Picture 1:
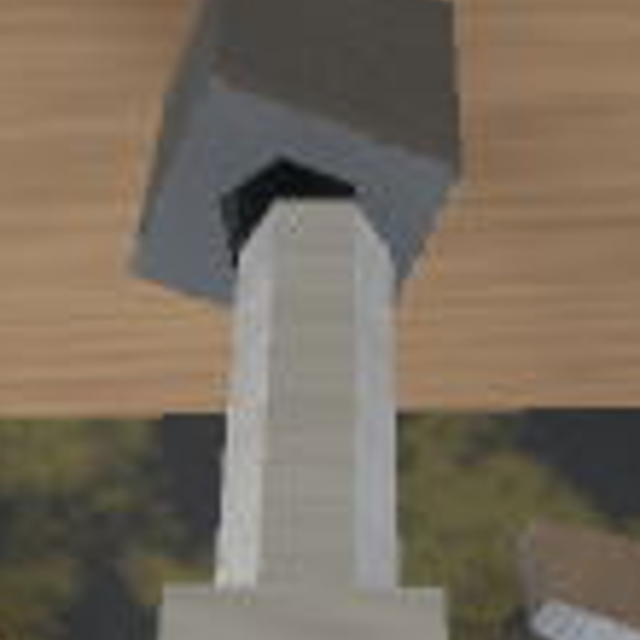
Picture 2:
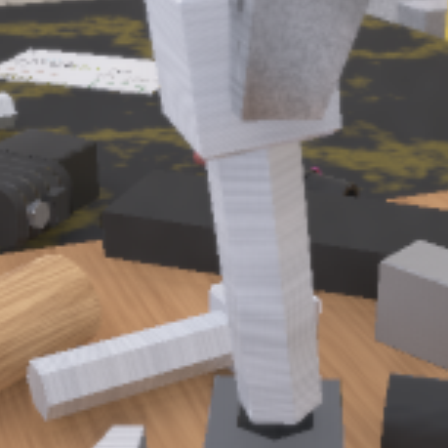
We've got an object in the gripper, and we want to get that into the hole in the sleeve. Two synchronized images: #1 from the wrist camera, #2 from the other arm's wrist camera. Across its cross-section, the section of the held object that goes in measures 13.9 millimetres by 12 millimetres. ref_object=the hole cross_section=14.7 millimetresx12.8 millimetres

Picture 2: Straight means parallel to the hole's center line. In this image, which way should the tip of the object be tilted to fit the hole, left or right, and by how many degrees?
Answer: Left, 6.3 degrees
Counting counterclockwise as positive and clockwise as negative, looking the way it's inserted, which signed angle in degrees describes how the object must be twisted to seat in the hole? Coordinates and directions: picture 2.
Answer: -22.0°
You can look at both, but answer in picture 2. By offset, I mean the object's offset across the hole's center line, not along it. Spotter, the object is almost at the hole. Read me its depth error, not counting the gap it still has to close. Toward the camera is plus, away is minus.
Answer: +2.2 mm
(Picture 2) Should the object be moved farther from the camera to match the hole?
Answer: Yes
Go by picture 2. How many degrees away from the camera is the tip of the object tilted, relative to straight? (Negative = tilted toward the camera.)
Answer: 3.3°
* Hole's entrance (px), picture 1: x=292, y=226
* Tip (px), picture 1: x=315, y=253
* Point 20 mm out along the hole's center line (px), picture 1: x=282, y=348
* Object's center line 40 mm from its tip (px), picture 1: x=306, y=584
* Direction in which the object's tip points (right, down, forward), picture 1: [0.02, -0.71, 0.70]
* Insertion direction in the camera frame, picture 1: [0.04, -0.62, 0.78]
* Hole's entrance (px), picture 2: x=276, y=414
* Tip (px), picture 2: x=280, y=400
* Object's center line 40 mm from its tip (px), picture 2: x=255, y=177
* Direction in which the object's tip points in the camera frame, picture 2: [0.06, 0.85, 0.53]
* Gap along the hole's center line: 4.3 mm
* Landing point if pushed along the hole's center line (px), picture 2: x=279, y=422
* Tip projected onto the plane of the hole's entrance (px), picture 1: x=316, y=228
